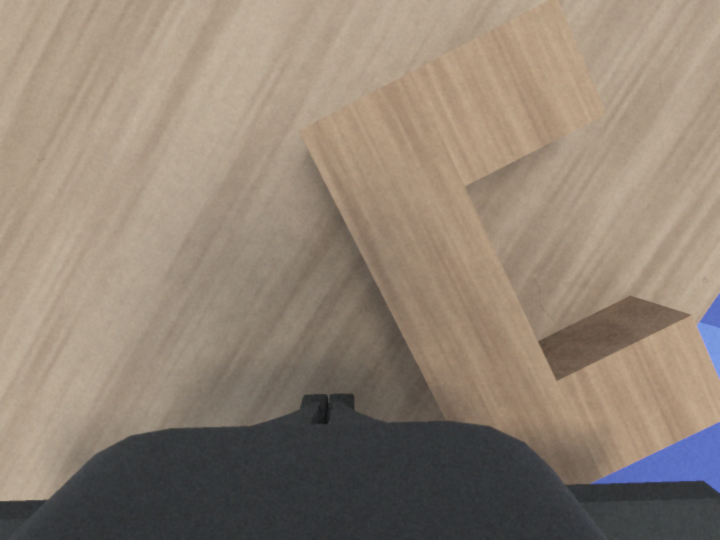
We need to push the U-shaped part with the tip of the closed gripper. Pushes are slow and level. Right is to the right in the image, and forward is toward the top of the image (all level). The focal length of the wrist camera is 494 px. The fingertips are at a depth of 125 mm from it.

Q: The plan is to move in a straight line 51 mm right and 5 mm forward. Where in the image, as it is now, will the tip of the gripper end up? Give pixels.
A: (528, 401)

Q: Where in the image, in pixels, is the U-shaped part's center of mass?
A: (490, 280)

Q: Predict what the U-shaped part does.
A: It slides, and turns counterclockwise by about 30° (seen from above).

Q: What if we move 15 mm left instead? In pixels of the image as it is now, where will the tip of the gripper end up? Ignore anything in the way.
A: (271, 422)

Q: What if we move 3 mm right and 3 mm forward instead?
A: (339, 410)

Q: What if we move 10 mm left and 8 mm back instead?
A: (290, 453)
